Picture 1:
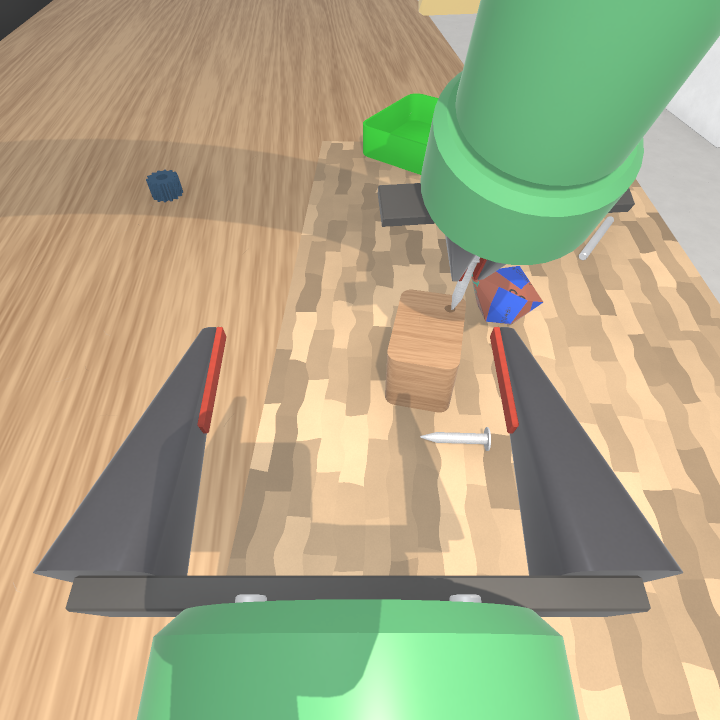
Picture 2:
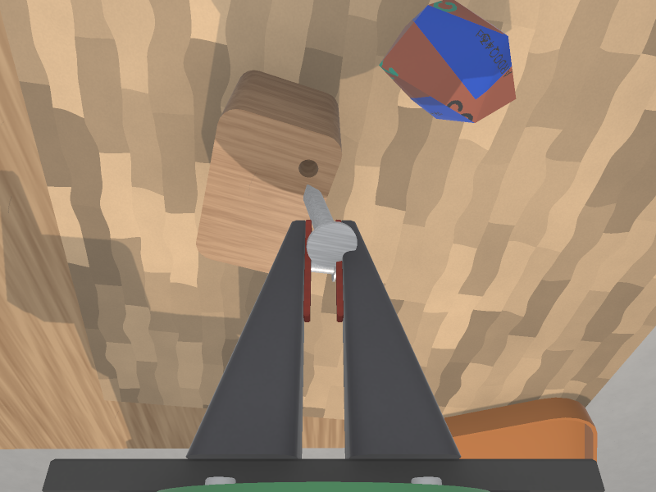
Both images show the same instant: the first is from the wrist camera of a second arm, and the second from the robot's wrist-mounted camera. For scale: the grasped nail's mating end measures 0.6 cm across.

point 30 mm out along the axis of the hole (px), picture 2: (305, 219)
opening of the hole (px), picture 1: (450, 308)
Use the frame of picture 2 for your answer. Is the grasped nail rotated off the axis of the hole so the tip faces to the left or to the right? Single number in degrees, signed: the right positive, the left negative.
-11
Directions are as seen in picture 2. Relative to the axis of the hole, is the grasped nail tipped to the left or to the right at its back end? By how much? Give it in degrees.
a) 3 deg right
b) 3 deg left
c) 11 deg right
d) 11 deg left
c
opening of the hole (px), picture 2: (308, 168)
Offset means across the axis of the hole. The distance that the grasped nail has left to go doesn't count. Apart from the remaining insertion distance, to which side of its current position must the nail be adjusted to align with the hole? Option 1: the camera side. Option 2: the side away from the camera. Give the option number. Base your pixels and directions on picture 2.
1
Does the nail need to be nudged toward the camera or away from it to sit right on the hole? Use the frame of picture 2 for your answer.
Toward it
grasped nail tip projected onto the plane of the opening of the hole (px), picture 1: (451, 313)
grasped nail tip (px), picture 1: (452, 309)
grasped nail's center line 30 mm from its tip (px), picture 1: (469, 266)
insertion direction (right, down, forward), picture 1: [0.01, 0.65, 0.76]
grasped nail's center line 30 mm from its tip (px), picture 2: (326, 231)
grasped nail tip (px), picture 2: (307, 185)
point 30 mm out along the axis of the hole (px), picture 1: (457, 268)
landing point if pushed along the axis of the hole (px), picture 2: (308, 180)
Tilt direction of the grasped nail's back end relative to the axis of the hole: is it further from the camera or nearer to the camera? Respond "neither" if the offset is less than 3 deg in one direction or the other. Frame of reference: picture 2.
nearer
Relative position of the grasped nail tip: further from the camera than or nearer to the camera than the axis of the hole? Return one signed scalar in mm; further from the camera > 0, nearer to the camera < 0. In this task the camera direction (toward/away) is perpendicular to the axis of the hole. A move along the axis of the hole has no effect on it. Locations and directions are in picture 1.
-4
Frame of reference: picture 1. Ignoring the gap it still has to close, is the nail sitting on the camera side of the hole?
Yes
